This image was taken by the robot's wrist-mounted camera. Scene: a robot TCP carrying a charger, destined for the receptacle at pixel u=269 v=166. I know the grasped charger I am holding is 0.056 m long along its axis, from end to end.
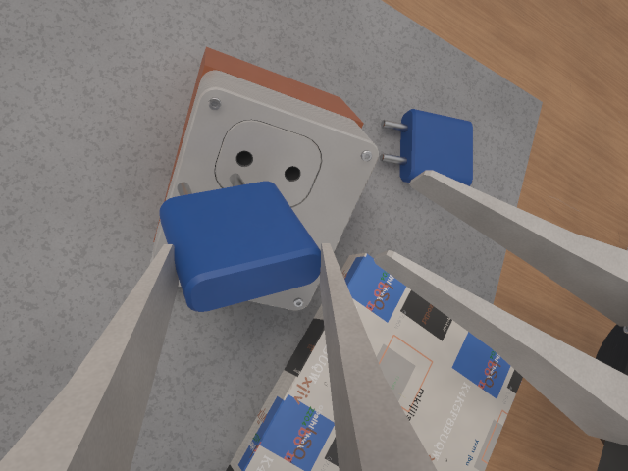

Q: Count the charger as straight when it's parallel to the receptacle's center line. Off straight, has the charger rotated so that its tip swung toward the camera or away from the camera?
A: Toward the camera
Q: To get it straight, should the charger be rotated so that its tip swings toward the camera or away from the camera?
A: Away from the camera
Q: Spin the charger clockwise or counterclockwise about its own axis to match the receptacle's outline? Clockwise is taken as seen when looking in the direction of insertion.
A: clockwise
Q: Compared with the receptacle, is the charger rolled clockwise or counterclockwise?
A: counterclockwise
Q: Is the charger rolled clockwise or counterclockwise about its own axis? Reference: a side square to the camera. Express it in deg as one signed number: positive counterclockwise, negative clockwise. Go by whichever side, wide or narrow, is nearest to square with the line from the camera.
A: -18
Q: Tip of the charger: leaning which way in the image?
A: Left
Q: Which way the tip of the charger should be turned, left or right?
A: It should be turned to the right.
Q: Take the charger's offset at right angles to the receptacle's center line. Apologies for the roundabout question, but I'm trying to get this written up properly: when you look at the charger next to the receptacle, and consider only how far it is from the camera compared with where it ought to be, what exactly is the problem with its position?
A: It's too far from the camera
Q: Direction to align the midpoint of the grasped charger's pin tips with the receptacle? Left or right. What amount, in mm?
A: 22.3 mm right
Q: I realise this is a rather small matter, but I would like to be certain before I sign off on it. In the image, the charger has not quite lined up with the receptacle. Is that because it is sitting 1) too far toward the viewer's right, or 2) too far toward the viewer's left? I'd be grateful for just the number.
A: 2
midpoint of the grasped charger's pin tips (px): (209, 182)
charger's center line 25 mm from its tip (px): (228, 220)
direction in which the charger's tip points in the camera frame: [-0.40, -0.58, 0.71]
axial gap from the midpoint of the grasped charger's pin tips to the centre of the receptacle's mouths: 2.9 mm
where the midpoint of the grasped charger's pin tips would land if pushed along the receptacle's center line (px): (209, 178)
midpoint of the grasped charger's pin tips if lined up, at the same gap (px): (269, 169)
